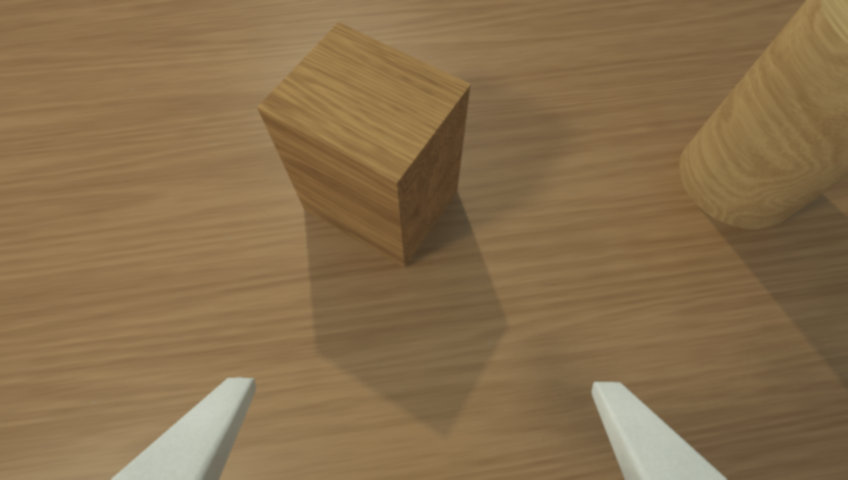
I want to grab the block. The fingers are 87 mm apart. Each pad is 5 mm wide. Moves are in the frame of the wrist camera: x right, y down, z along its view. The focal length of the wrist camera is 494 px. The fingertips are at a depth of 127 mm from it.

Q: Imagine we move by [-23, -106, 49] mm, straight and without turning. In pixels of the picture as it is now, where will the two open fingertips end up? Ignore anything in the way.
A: [236, 46] and [480, 49]

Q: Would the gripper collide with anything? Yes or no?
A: No
